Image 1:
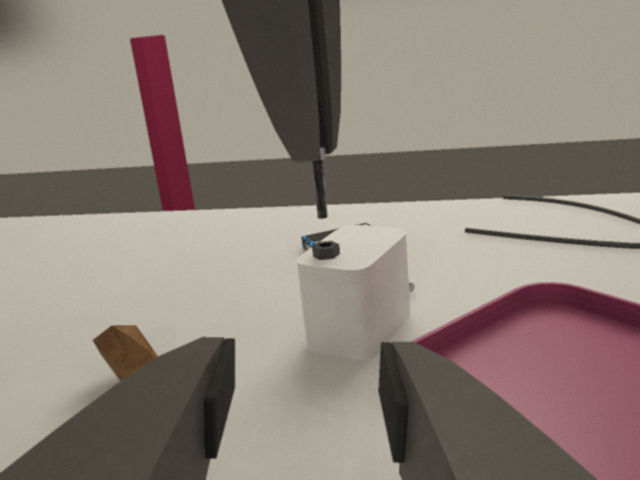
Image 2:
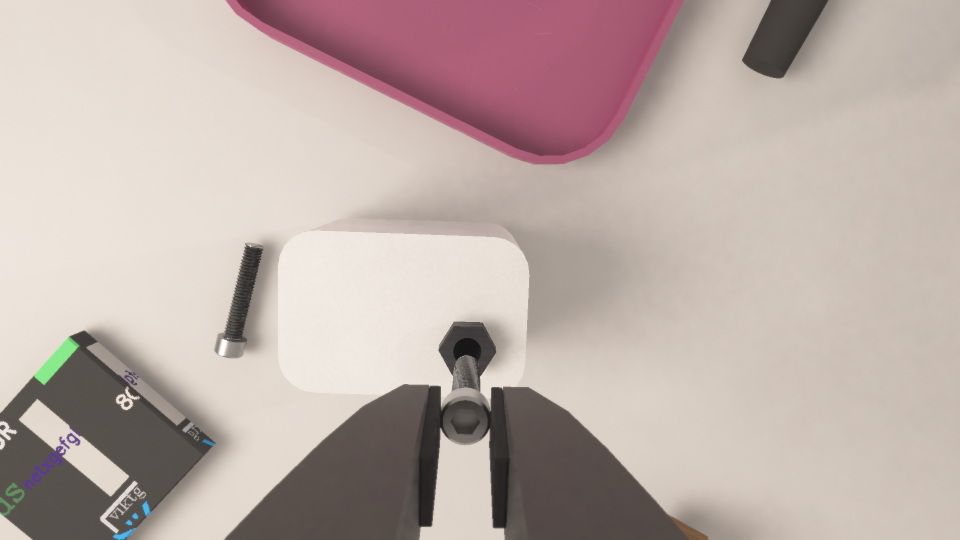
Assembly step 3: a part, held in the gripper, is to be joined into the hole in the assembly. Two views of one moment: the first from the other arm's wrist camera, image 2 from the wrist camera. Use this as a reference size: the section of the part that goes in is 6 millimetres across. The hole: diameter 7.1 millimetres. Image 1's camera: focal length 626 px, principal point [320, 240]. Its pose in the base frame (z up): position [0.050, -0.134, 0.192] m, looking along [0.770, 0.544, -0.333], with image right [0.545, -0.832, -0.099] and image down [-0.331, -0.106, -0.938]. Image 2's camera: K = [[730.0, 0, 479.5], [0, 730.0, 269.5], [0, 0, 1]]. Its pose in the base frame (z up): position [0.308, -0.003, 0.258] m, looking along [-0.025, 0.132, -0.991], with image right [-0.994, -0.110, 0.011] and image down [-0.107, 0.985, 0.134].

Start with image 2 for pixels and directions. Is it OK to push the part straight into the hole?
Yes. It's lined up and straight, so guide it straight in.
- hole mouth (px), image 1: [325, 244]
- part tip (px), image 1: [322, 217]
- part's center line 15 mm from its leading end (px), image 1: [319, 189]
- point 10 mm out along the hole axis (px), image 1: [323, 226]
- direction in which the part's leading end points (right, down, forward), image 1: [0.10, 0.94, 0.33]
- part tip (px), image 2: [466, 367]
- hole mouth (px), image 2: [467, 351]
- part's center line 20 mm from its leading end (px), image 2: [466, 393]
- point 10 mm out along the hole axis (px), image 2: [467, 362]
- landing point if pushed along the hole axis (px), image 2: [467, 351]
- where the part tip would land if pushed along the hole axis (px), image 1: [325, 244]
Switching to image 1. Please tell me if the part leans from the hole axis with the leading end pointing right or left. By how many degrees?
0.1 deg left
